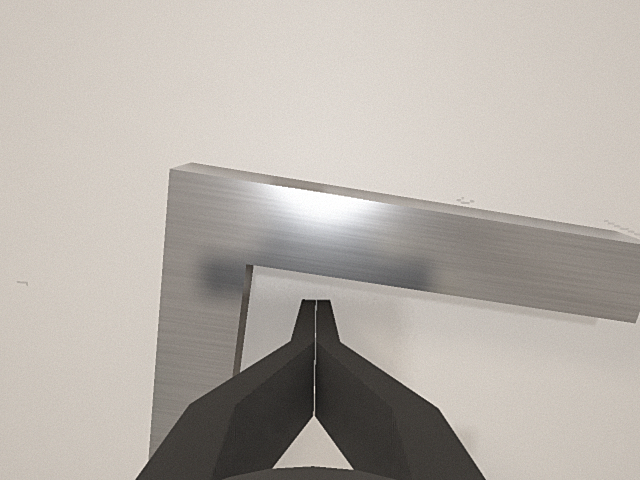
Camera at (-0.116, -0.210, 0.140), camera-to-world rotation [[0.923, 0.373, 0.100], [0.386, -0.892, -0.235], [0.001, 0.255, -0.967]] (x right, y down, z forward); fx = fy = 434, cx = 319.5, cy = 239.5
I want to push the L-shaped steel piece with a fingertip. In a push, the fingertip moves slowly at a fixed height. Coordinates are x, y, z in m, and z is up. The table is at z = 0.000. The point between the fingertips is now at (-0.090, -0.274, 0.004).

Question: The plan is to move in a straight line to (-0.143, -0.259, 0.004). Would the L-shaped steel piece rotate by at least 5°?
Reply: Yes
